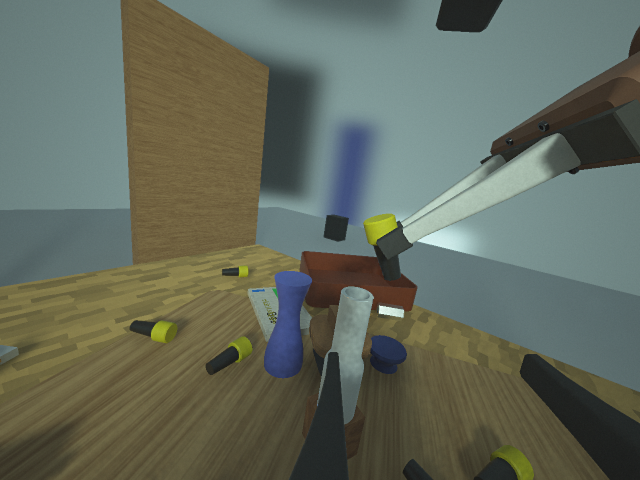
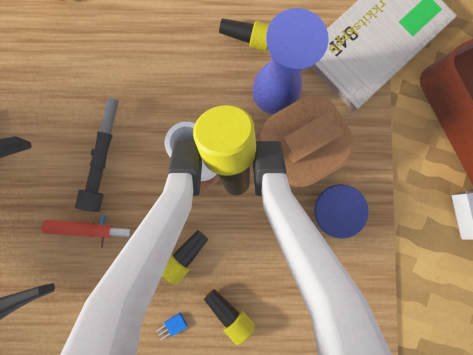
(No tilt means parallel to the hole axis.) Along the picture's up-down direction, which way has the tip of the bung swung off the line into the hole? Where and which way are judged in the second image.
Downward
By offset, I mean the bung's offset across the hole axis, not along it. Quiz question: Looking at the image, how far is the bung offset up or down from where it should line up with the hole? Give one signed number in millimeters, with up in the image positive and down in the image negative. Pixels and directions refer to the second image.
-19 mm
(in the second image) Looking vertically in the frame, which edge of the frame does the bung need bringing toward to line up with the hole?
The top edge
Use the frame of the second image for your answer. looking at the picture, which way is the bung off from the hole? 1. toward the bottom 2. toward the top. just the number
1
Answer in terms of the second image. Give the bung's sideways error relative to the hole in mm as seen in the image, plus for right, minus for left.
+23 mm
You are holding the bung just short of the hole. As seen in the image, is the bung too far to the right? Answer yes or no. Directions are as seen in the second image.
Yes
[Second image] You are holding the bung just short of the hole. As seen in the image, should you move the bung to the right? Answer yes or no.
No
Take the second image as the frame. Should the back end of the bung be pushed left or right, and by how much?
Right, 7°
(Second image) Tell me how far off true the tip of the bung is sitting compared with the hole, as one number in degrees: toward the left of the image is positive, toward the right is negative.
-7°
